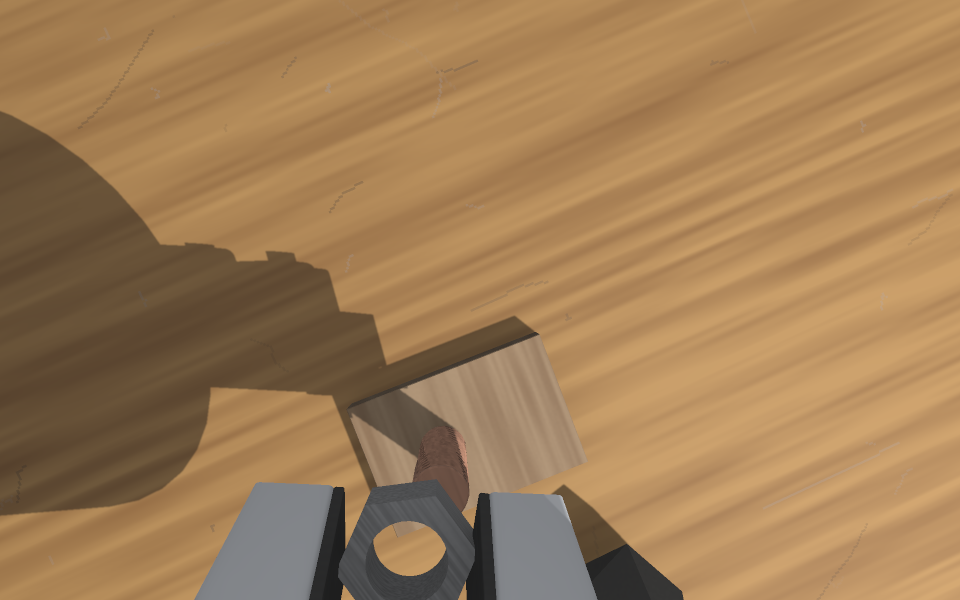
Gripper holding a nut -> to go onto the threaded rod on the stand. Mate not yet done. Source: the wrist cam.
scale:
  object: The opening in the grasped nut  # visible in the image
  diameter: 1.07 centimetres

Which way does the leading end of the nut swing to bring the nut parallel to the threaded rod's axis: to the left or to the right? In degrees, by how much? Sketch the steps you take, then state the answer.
Leading end at (410, 538)
10 mm back along its center line: (406, 567)
If it were straight, that would be at (404, 572)
The difference has a component of 0.8 px to the right
At about 7.89 px/mm, that's 0.8 / 7.89 = 0.1 mm
Its back end leans asin(0.1 / 10) = 1° that way, so its leading end points to the left
So: Right, 1 deg
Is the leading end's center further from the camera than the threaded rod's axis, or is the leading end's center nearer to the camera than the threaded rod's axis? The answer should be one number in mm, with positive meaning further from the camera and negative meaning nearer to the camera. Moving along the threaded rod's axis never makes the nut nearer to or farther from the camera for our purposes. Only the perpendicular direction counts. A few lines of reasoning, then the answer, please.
Leading end at (410, 538), threaded rod at (439, 494)
Gap along the axis ≈ 12.1 mm
Pushed straight on, it lands at (416, 506)
Its miss has a component of 13.9 px further from the camera
Scale that way ≈ 5.99 px/mm
Offset = 13.9 / 5.99 = 2.3 mm
So: 2.3
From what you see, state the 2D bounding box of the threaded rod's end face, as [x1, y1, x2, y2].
[410, 466, 468, 523]
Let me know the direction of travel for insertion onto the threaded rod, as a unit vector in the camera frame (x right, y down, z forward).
[-0.05, -0.02, 1.00]
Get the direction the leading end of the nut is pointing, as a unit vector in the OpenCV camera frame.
[-0.06, 0.04, 1.00]
